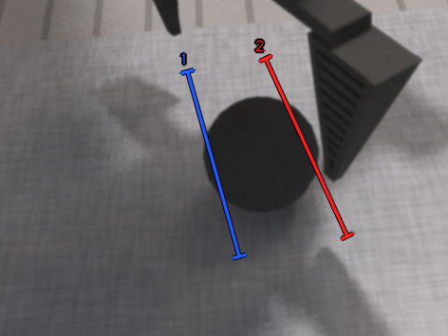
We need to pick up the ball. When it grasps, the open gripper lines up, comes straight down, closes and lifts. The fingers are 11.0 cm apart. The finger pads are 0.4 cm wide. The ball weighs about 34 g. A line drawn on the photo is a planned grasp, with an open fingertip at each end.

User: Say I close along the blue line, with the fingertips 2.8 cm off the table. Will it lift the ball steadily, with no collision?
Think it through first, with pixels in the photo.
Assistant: Open fingertips: [187, 71] and [239, 256]
Way in: clear.
The fingers overlap it by 1.1 cm from their tips.
They only catch its edge, so the first finger pushes it aside.
Answer: No.
